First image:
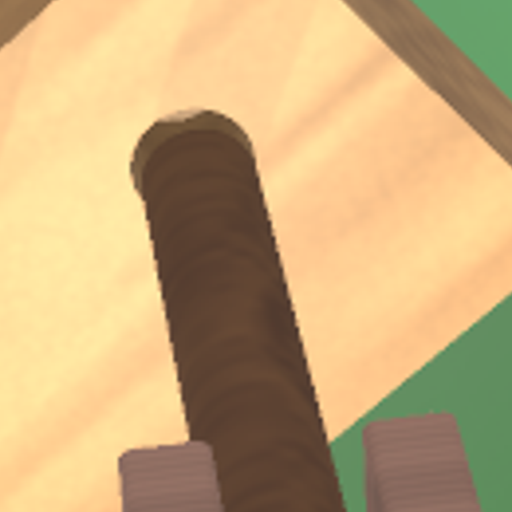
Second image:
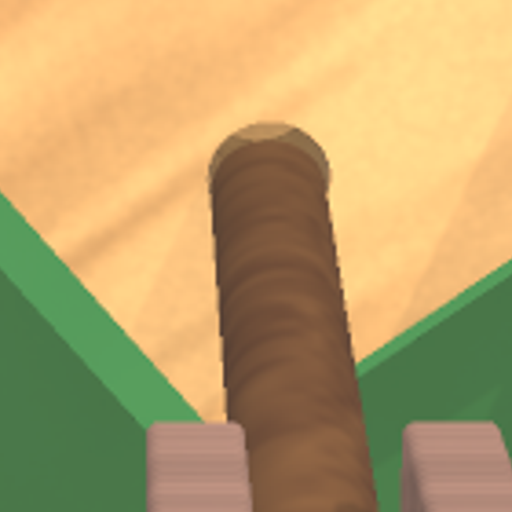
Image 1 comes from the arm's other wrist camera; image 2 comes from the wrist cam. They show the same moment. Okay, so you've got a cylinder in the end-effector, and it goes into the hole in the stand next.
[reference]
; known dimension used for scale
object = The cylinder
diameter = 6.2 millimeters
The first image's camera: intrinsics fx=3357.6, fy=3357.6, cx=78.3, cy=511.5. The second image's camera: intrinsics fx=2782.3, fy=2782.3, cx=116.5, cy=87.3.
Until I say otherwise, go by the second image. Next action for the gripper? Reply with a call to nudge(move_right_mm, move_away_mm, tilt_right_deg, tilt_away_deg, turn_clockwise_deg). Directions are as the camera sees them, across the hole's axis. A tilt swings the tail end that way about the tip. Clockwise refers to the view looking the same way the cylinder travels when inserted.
nudge(0.1, 0.1, 0, 0, 0)
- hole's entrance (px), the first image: (193,165)
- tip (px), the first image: (199,182)
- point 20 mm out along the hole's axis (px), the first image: (234,350)
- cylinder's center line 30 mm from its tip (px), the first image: (267,481)
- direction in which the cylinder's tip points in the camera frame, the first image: [-0.07, -0.53, 0.84]
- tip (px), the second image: (268,192)
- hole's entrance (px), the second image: (269,178)
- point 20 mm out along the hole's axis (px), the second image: (290,356)
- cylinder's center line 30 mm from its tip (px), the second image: (302,488)
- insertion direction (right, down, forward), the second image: [0.00, -0.39, 0.92]
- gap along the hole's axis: 2 mm
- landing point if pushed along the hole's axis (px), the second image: (266,177)
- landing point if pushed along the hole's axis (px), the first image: (195,166)
